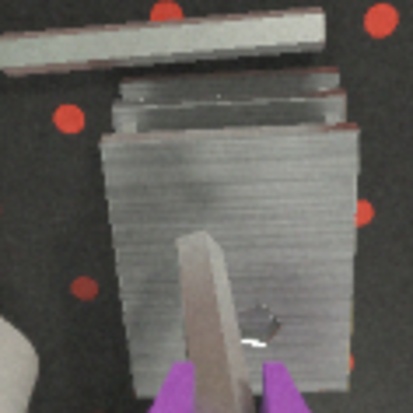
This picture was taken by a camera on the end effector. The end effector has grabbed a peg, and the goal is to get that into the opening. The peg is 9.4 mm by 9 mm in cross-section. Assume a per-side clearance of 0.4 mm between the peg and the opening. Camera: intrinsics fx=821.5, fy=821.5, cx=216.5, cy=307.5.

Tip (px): [197, 250]
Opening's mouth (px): [255, 326]
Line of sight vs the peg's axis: 26 degrees
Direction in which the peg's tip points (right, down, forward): [-0.09, -0.50, 0.86]
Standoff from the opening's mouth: 12.7 mm
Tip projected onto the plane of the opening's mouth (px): [199, 221]
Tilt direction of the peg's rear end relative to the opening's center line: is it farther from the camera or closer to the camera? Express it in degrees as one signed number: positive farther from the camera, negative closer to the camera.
-3
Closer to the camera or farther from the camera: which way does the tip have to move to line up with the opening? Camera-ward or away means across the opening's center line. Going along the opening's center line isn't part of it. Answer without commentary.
Farther
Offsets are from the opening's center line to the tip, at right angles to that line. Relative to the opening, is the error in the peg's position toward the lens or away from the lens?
Toward the lens
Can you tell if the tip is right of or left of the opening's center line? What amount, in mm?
Left, 12.4 mm
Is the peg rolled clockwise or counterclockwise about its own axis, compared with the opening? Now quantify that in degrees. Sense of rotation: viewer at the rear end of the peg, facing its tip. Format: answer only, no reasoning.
Clockwise, 3 degrees
